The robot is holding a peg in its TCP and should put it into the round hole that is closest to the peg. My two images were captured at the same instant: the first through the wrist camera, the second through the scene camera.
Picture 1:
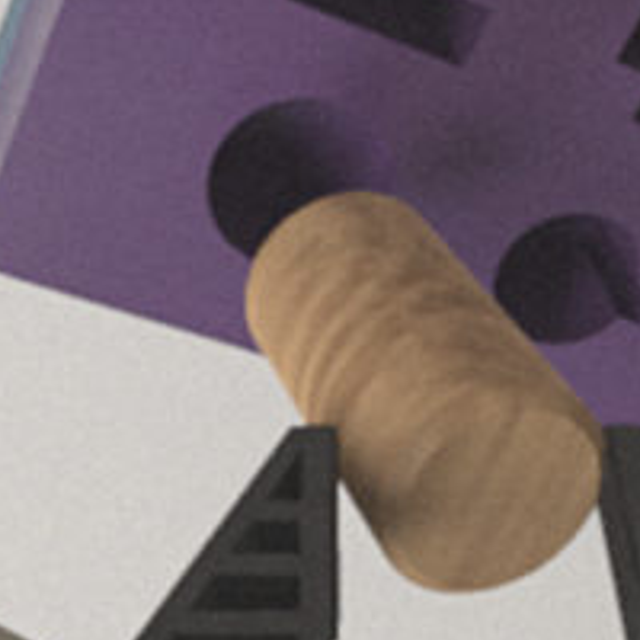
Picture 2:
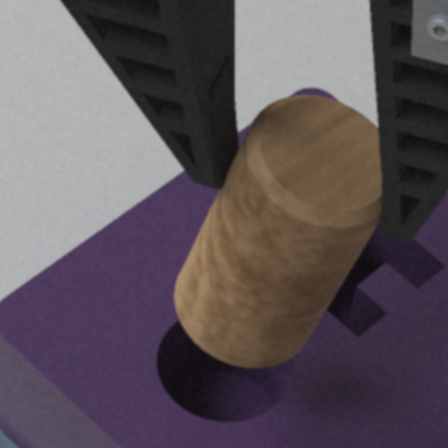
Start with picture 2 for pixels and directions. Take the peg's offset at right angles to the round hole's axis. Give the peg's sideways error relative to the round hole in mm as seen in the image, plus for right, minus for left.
+1.8 mm
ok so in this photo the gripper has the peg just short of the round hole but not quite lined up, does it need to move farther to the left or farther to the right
farther to the left
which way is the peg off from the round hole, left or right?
right
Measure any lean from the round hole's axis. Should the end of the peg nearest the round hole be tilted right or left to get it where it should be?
right
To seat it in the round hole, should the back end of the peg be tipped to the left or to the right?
left
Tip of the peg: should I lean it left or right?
Right.
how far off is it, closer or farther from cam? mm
closer, 2.6 mm
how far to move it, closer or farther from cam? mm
farther, 2.6 mm
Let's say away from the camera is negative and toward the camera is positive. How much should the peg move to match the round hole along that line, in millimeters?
-2.6 mm
